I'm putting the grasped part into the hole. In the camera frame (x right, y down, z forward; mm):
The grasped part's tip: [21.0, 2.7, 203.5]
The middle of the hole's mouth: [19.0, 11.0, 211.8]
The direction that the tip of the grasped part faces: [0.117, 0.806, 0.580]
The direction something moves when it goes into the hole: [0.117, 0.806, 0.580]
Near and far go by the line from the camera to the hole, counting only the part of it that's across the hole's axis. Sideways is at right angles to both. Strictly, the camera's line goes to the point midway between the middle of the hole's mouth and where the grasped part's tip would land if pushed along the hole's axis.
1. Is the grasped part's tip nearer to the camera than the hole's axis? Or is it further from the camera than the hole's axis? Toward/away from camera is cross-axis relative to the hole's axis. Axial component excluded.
Nearer
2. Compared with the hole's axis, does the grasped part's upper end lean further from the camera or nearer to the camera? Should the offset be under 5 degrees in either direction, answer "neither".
neither
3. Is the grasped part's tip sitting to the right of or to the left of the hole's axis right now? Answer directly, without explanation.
Right
